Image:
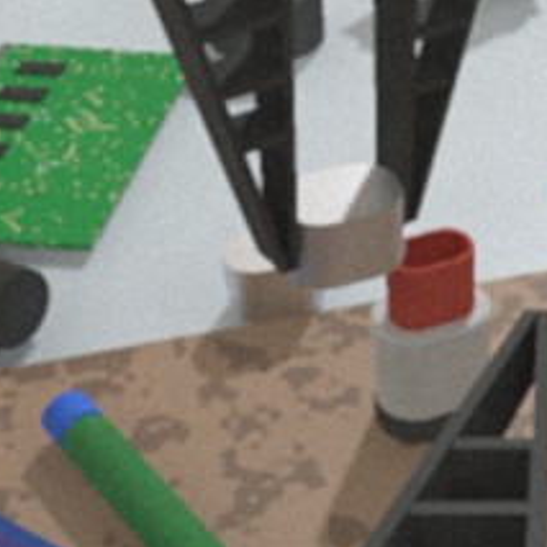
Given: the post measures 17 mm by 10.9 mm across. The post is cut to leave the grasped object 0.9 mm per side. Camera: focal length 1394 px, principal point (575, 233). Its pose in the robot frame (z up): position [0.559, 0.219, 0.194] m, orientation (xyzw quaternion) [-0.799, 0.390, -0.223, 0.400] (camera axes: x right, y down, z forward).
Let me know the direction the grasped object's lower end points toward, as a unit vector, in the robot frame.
[0.02, 0.03, -1.00]

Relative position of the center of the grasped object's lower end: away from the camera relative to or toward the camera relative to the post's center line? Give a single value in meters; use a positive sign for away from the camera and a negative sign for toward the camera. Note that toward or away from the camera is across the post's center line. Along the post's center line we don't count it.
-0.0126

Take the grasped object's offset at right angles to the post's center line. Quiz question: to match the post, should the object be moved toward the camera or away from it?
Away from it

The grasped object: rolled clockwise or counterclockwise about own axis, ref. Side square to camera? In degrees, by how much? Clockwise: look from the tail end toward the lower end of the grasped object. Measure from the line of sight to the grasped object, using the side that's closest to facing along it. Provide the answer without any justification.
counterclockwise, 18°

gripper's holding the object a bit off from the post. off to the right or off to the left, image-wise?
to the left

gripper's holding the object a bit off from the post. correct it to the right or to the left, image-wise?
to the right

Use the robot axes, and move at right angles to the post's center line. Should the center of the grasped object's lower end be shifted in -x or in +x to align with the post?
+x

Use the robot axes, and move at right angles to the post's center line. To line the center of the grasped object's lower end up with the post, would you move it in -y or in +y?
-y

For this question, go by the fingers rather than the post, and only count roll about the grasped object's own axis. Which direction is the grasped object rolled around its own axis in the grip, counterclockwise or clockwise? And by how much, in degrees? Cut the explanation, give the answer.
clockwise, 14°

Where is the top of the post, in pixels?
(430, 249)

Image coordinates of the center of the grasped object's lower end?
(343, 258)

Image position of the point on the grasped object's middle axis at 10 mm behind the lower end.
(341, 212)

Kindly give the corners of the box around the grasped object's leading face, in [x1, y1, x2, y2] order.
[282, 228, 403, 291]

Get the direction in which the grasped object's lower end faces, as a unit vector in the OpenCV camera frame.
[-0.06, 0.79, 0.61]

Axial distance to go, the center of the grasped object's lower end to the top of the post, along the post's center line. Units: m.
0.0079 m

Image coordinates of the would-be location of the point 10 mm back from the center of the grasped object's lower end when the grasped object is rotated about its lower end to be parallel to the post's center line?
(340, 211)

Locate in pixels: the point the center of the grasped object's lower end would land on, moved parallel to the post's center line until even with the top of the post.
(346, 294)
